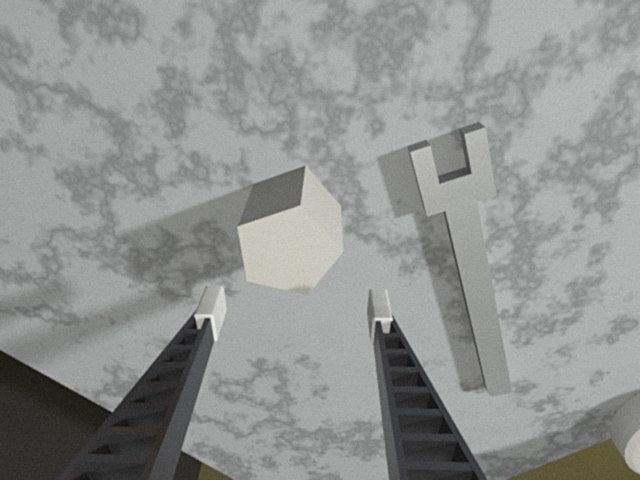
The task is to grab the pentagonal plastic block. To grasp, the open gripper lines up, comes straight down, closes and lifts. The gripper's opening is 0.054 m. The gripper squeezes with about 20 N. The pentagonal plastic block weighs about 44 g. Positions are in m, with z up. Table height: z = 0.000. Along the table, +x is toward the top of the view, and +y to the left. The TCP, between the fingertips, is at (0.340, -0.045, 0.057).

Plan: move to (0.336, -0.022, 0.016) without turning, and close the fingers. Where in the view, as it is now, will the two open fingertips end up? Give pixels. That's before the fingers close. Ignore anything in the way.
(194, 248) and (309, 250)

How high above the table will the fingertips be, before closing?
0.016 m

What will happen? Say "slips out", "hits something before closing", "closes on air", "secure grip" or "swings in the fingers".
hits something before closing
